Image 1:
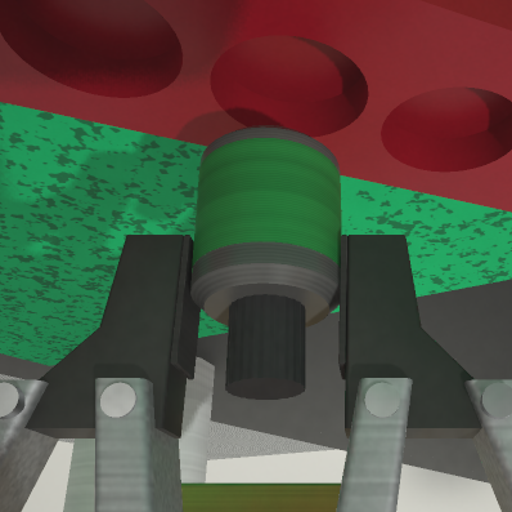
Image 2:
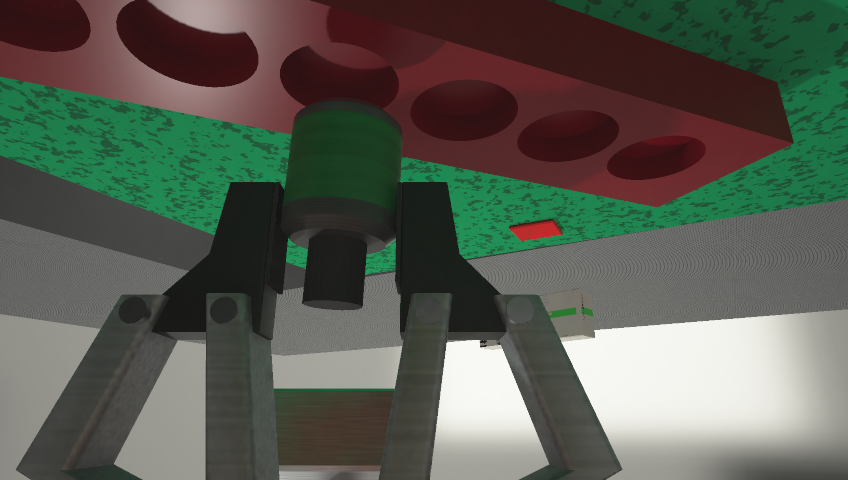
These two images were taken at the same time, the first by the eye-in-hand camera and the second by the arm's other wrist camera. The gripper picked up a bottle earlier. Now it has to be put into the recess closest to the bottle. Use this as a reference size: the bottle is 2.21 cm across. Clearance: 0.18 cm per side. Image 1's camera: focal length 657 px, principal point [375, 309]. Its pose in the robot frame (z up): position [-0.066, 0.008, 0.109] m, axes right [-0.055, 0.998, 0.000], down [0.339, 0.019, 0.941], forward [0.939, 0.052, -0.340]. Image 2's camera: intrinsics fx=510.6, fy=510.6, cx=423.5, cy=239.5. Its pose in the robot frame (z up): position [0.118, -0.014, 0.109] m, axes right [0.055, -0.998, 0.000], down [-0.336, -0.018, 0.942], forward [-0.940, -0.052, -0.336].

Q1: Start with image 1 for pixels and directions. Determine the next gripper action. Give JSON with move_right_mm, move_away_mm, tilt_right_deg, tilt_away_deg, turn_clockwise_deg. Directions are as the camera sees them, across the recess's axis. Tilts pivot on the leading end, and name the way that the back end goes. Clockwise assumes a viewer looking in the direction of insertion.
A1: {"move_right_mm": 2.4, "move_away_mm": -3.1, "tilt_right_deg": -2, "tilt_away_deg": 3, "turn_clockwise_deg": 0}
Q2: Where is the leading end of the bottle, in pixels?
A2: [271, 161]
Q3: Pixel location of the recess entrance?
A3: [290, 92]
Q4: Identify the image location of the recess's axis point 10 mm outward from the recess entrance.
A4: [287, 145]
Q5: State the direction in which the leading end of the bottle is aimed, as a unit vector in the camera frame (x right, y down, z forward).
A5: [-0.04, -0.92, 0.39]
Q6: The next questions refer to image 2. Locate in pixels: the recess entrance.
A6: [340, 83]
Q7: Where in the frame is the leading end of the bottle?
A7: [349, 121]
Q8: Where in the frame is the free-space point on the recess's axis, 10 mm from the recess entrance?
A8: [337, 123]
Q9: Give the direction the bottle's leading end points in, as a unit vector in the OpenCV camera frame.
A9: [0.04, -0.96, 0.28]
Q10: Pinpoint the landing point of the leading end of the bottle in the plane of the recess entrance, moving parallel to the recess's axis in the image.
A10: [352, 75]
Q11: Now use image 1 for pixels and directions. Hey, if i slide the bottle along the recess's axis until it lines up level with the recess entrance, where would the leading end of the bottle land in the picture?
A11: [274, 102]
